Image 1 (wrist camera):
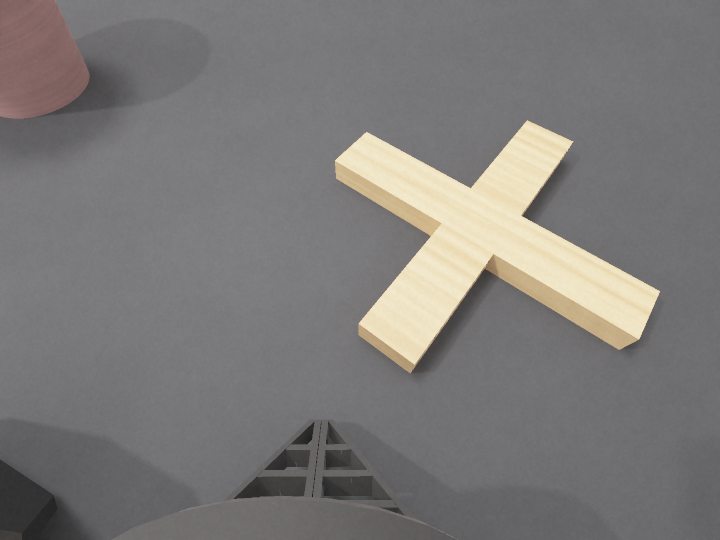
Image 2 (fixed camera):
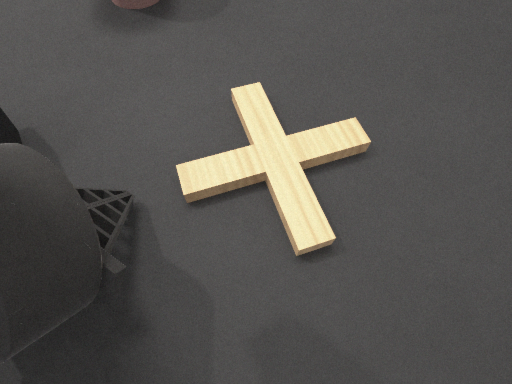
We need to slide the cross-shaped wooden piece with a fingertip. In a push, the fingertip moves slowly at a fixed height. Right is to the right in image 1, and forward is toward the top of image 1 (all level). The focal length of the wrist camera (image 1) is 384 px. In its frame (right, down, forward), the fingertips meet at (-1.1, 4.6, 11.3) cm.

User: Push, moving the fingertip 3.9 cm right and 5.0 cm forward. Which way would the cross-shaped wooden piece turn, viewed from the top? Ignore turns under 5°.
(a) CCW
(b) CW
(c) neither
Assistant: c

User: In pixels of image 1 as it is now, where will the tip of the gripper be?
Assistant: (438, 278)

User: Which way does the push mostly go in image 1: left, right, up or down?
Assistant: up

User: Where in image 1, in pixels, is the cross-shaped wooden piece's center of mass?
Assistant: (477, 227)

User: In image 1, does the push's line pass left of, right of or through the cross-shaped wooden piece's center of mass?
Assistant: Through it

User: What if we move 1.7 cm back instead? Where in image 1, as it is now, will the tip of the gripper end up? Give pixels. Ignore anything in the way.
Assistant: (318, 495)

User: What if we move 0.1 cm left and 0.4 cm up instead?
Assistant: (318, 425)
